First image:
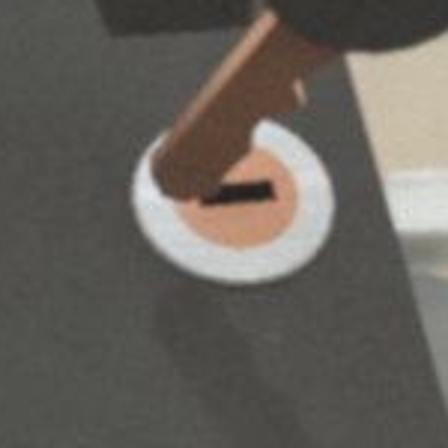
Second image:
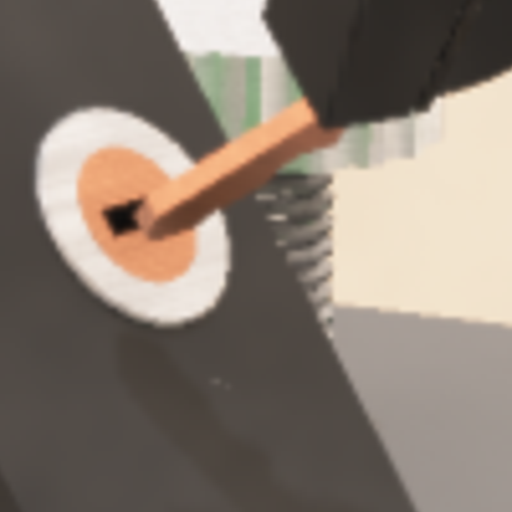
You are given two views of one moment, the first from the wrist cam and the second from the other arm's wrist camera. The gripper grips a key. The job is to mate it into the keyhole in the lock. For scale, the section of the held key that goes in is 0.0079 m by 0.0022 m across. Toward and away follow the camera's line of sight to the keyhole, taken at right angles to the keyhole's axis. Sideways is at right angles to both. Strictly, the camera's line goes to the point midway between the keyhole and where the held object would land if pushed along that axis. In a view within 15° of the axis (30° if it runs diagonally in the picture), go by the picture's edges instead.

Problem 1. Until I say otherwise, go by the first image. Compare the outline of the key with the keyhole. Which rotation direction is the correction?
Counterclockwise
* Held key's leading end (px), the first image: (173, 191)
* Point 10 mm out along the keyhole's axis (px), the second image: (202, 165)
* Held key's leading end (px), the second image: (146, 229)
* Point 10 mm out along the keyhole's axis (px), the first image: (249, 143)
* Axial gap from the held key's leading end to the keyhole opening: 8 mm

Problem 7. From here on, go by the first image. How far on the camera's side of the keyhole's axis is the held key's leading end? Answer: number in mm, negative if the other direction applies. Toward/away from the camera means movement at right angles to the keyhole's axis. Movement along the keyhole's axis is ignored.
6

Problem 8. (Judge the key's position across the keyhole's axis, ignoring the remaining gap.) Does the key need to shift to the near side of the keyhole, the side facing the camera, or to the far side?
far
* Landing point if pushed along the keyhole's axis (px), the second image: (96, 266)
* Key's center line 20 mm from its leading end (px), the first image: (273, 76)
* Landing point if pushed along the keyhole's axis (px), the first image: (167, 228)

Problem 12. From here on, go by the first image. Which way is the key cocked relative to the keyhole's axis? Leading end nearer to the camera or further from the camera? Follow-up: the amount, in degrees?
Nearer, 8 degrees
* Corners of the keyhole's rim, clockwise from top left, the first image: (195, 185), (272, 179), (277, 201), (199, 208)
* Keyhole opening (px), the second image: (137, 214)
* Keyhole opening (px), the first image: (236, 193)
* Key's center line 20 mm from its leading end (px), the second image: (326, 118)

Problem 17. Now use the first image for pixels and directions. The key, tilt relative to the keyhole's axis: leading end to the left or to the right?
Left

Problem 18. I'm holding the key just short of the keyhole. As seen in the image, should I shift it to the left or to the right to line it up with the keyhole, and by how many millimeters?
To the right, 6 mm

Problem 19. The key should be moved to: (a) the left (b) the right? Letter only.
b
